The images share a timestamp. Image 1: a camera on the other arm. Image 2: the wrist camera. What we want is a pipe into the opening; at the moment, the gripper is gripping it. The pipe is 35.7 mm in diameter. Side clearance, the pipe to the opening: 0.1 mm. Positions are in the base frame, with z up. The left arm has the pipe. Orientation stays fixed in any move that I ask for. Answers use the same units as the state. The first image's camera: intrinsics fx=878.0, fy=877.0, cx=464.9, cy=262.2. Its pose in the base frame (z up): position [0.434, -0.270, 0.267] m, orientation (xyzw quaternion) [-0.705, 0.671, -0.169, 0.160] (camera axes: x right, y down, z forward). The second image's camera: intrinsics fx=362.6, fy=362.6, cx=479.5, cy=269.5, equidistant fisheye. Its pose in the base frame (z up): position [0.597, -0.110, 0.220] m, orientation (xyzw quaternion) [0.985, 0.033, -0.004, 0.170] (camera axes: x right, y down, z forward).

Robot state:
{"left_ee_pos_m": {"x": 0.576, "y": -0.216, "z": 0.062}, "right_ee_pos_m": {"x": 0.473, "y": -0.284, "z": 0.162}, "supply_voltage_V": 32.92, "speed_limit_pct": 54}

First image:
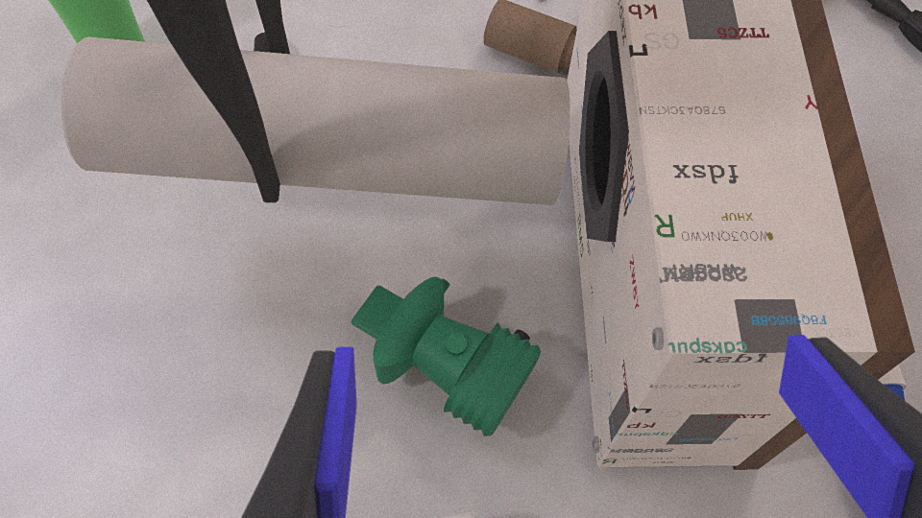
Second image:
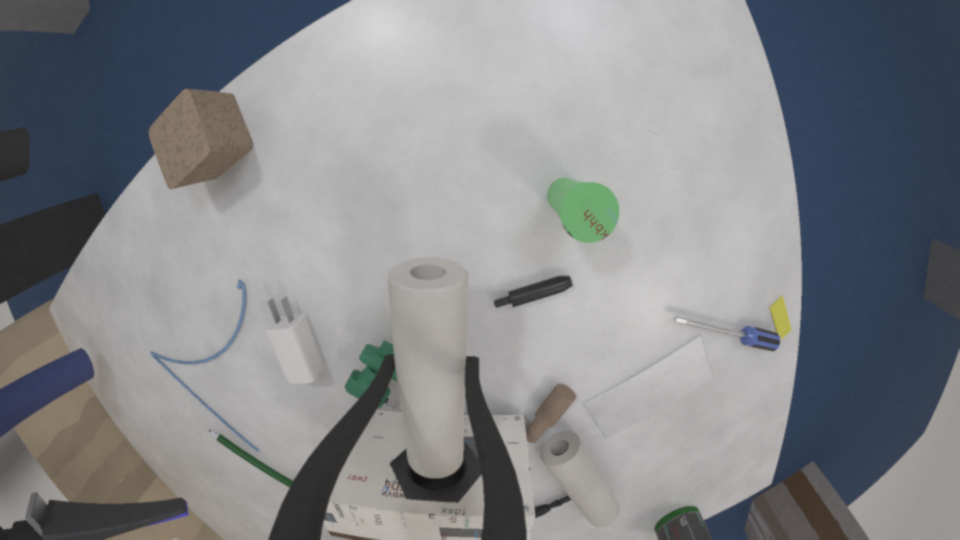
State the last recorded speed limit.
54%

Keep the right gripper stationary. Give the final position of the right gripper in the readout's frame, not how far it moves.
{"x": 0.473, "y": -0.284, "z": 0.162}
